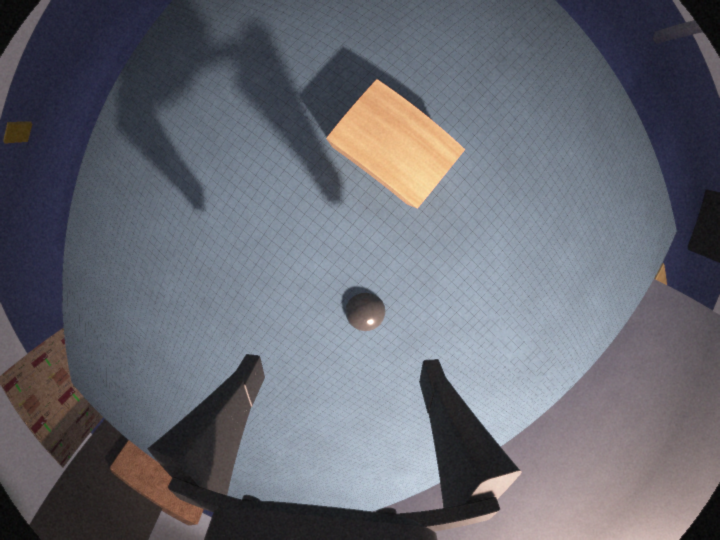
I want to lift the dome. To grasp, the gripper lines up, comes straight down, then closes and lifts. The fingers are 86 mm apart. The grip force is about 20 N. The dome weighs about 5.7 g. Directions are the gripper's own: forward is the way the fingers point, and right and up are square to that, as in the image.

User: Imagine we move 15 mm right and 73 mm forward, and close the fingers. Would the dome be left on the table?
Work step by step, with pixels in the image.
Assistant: Open fingertips: (311, 309) and (421, 310)
Their height above the table: 12 mm
Way in: clear.
The fingers overlap it by 4 mm from their tips.
They meet a corner or a slope.
That's too steep for friction to hold.
Answer: Yes.

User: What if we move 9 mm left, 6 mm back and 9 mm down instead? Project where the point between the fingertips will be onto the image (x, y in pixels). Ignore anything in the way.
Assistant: (323, 390)

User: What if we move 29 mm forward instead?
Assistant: (343, 342)

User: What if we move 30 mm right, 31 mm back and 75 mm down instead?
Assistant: (389, 484)

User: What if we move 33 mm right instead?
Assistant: (401, 372)
